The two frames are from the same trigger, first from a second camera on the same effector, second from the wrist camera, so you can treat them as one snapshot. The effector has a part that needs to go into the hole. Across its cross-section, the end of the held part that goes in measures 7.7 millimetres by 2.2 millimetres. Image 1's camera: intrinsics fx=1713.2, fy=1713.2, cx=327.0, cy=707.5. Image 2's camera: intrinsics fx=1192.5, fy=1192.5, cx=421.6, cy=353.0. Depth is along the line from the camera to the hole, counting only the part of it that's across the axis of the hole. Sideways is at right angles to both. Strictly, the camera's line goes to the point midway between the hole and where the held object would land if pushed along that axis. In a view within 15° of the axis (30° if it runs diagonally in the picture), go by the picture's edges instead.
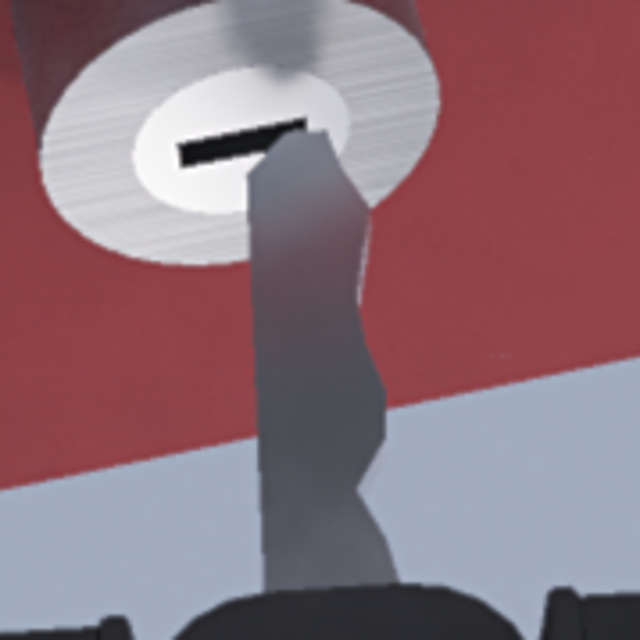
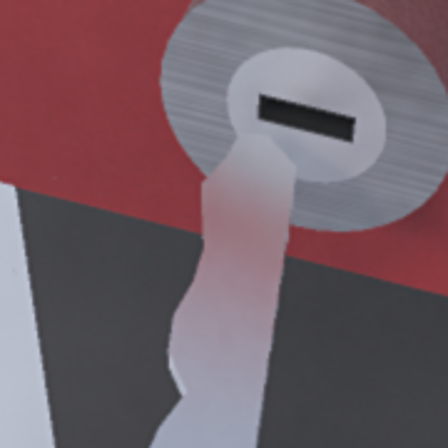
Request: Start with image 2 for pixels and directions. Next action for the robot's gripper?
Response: Swing the part's back end 10.5° left and 3.3° closer to the camera, pivoting on its leading end. Move the part 0.31 cm right and 0.28 cm closer to the camera. Then guide it straight in.
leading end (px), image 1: (308, 143)
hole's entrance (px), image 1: (242, 142)
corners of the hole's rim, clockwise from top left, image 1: (175, 141), (307, 115), (308, 144), (179, 169)
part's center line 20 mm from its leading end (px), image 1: (325, 417)
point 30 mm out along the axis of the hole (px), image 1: (348, 573)
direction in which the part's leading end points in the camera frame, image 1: [-0.05, -0.91, 0.42]
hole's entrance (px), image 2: (306, 118)
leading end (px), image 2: (253, 143)
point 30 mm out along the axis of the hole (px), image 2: (191, 388)
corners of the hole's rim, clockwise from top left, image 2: (258, 92), (356, 117), (352, 143), (257, 119)
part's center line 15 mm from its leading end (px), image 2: (228, 285)
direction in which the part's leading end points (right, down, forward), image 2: [0.05, -0.83, 0.56]
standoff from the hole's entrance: 0.24 cm
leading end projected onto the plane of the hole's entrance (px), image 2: (262, 125)
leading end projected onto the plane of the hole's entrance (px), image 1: (299, 111)
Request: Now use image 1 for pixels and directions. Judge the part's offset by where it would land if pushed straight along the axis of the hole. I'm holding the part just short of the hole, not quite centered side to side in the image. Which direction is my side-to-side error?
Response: Rightward.
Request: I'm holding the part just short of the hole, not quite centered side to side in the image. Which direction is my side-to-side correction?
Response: Leftward.
